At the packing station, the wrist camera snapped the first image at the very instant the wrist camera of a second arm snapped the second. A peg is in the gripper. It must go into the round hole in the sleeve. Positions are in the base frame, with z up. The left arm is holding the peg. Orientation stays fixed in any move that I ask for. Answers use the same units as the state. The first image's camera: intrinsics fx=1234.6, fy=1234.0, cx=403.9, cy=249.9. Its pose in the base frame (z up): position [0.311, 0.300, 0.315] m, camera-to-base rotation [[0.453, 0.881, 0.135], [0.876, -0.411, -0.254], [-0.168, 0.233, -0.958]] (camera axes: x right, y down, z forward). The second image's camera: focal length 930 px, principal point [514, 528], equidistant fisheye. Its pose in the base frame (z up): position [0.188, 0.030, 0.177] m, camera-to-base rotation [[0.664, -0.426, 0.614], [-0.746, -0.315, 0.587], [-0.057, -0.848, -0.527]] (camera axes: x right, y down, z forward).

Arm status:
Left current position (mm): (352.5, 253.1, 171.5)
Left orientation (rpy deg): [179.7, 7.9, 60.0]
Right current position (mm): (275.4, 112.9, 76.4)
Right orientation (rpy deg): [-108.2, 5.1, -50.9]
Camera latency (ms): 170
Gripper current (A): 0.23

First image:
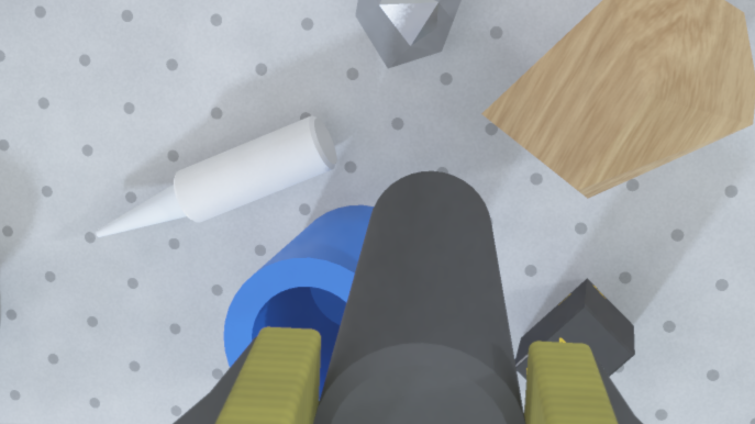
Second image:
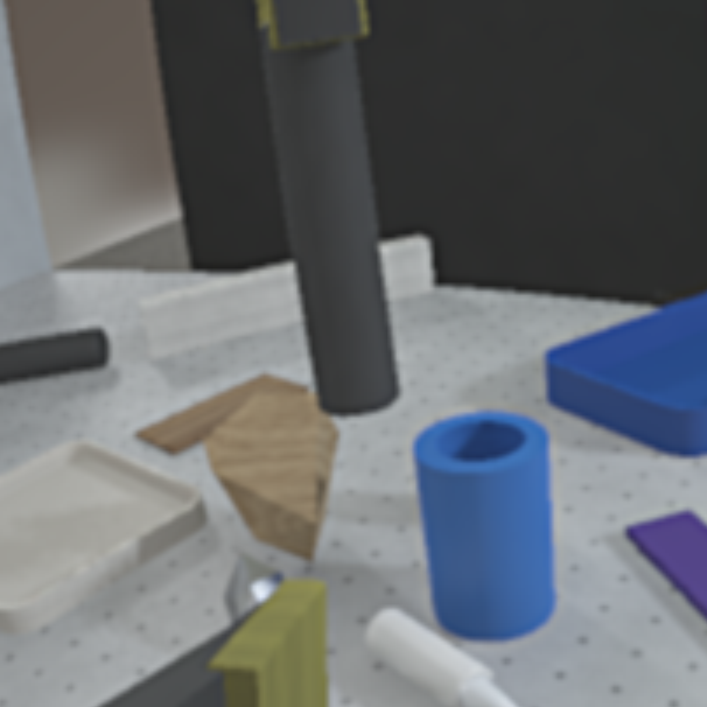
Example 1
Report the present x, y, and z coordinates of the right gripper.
(275.4, 112.9, 76.4)
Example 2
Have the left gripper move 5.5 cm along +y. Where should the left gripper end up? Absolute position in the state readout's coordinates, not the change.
(352.5, 308.1, 171.5)
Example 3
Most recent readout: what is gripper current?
0.23 A
